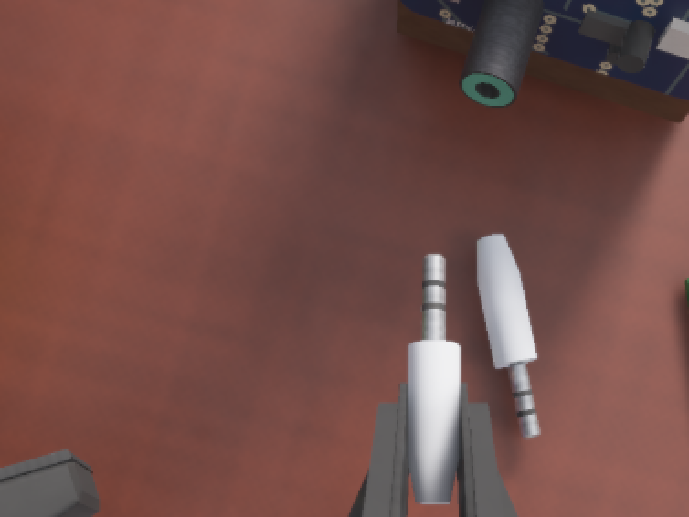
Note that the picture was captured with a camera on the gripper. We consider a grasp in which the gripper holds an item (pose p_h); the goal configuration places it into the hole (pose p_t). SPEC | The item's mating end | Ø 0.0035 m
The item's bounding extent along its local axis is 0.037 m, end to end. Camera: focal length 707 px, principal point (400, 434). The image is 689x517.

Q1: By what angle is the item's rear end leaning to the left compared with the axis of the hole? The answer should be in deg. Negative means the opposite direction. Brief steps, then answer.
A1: Tip at (433, 256)
30 mm back along its center line: (433, 453)
If it were straight, that would be at (374, 445)
The difference has a component of 57.6 px to the right
At about 6.76 px/mm, that's 57.6 / 6.76 = 8.5 mm
Its rear end leans asin(8.5 / 30) = 16° that way, so its tip points to the left
Final answer: -16
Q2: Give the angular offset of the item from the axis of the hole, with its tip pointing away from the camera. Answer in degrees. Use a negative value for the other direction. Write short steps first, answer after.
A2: If it were straight, the item would be seen about 73° from end-on
It's seen about 69° from end-on
Its rear end leans 73 - 69 = 4° nearer to the camera, so its tip points further from the camera
Final answer: 4
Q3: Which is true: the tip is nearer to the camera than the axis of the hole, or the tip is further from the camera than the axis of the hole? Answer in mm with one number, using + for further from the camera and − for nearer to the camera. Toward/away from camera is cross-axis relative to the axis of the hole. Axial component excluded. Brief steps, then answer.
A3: Tip at (433, 256), hole at (487, 90)
Gap along the axis ≈ 29.1 mm
Pushed straight in, it lands at (489, 77)
Its miss has a component of 12.4 px nearer to the camera
Scale that way ≈ 3.58 px/mm
Offset = 12.4 / 3.58 = 3.5 mm
Final answer: -3.5
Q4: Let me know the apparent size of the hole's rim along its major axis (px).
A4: 26
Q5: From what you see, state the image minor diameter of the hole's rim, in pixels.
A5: 14
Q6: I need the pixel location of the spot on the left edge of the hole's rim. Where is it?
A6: (474, 86)
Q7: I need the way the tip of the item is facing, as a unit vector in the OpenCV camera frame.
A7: [0.01, -0.99, 0.12]
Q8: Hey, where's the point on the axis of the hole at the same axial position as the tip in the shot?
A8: (433, 263)
